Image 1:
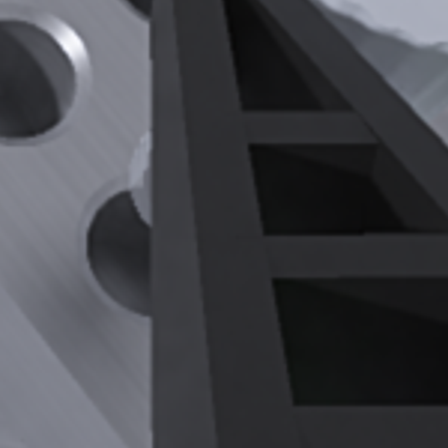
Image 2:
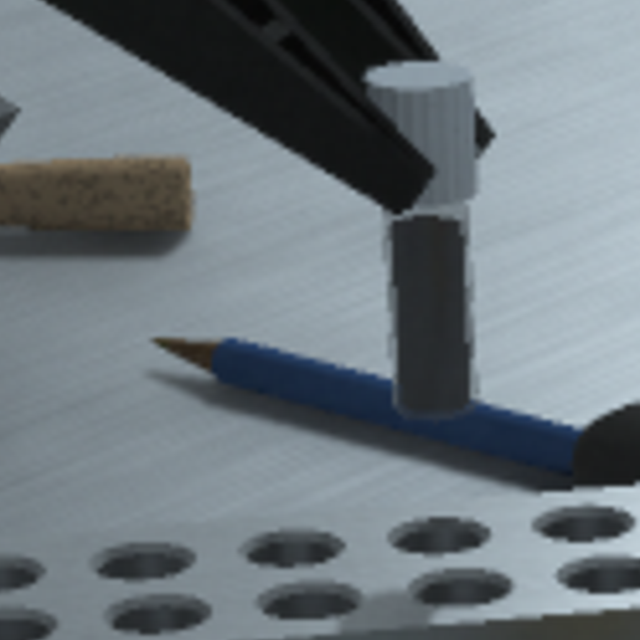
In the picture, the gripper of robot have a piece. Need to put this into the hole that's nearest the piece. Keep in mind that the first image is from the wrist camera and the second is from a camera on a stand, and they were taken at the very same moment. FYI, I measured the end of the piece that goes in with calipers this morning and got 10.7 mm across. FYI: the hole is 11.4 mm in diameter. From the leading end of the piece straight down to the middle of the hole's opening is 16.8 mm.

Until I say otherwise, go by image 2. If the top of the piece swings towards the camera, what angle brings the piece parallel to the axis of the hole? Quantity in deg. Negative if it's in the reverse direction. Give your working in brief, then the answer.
If it were straight, the piece would be seen about 71° from end-on
It's seen about 72° from end-on
Its top leans 72 - 71 = 1° away from the camera, so its tip points towards the camera
Final answer: +1
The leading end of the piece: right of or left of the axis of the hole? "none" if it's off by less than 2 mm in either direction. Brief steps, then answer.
Tip at (435, 409), hole at (438, 535)
Gap along the axis ≈ 16.8 mm
Pushed straight in, it lands at (443, 532)
Its miss has a component of 4.4 px right
Scale that way ≈ 7.8 px/mm
Offset = 4.4 / 7.8 = 0.6 mm
Final answer: none
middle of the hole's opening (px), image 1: (157, 247)
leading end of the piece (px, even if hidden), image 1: (199, 188)
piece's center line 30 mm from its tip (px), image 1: (343, 30)
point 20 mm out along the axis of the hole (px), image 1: (230, 174)
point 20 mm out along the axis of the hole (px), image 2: (430, 388)
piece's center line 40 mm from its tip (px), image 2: (420, 103)
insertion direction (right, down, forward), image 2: [0.00, 0.88, 0.47]
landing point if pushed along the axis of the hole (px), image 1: (141, 248)
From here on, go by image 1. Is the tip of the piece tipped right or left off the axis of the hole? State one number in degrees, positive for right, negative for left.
+1
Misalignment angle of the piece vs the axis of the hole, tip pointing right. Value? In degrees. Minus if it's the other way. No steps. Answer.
+1
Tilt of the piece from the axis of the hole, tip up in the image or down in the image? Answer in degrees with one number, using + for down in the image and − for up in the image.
0
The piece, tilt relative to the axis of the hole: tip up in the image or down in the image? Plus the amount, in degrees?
0 deg
